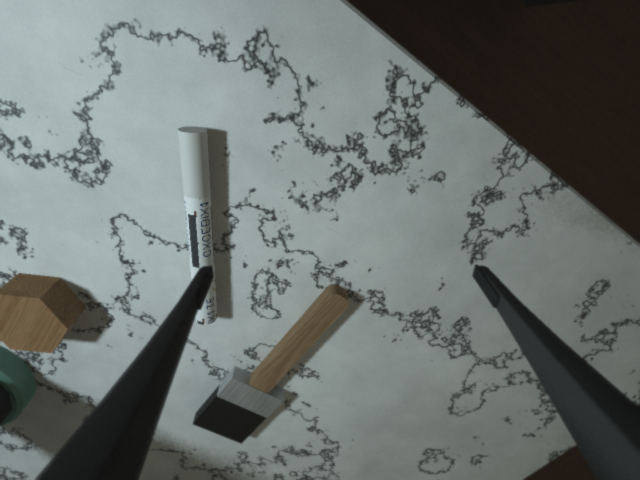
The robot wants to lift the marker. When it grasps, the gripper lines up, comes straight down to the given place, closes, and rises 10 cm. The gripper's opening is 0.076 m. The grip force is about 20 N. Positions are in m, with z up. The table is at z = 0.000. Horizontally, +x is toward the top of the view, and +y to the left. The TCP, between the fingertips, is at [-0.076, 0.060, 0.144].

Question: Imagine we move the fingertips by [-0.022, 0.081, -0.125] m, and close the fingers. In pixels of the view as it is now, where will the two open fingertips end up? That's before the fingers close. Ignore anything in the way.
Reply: [127, 189] and [255, 190]

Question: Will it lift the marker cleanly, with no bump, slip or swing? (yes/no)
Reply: no

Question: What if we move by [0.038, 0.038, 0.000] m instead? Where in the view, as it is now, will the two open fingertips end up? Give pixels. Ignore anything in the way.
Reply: [35, 141] and [350, 143]

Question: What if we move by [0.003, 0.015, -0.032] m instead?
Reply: [188, 217] and [400, 217]

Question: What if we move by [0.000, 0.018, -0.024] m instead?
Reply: [177, 232] and [396, 232]

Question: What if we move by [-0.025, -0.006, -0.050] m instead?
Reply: [259, 255] and [433, 255]

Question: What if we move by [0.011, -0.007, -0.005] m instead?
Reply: [236, 227] and [497, 227]

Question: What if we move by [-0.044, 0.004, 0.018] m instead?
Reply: [204, 427] and [454, 423]

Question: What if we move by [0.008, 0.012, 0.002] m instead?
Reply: [164, 252] and [439, 251]

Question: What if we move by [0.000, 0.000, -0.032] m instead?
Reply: [232, 222] and [440, 222]
